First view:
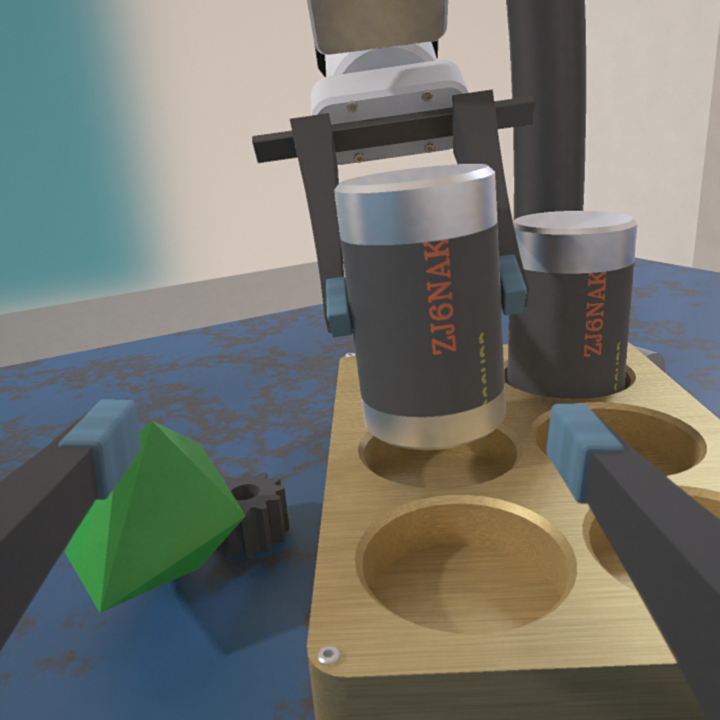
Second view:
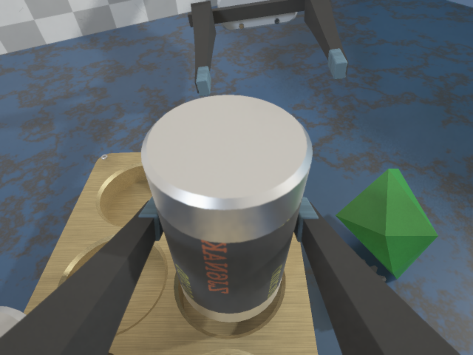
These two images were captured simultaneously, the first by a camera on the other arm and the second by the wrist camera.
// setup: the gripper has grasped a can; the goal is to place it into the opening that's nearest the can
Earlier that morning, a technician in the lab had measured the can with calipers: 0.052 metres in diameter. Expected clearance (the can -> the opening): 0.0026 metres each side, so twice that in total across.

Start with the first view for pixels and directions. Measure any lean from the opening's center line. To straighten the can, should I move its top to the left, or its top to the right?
Top to the right
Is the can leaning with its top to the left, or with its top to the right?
Top to the left
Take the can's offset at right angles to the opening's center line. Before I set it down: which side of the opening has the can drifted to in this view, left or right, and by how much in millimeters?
Left, 1.4 millimeters
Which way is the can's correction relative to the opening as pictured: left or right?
Right
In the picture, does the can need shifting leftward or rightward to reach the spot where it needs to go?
It needs shifting rightward.
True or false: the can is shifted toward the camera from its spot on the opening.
False
